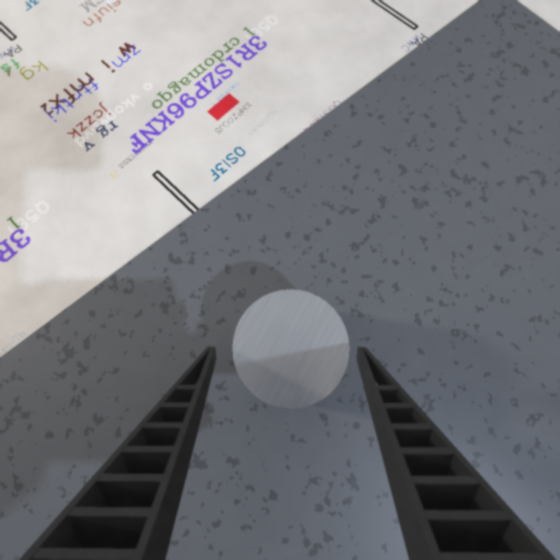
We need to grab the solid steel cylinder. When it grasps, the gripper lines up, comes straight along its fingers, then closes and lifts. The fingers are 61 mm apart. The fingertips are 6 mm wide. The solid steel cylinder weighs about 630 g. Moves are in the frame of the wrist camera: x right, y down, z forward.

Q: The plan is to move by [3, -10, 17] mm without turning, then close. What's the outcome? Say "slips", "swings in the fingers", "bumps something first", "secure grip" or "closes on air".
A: secure grip

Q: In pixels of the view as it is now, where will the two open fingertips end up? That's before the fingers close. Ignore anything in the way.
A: [228, 324] and [354, 324]

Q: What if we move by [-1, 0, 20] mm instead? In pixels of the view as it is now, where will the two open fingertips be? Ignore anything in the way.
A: [221, 343] and [344, 343]
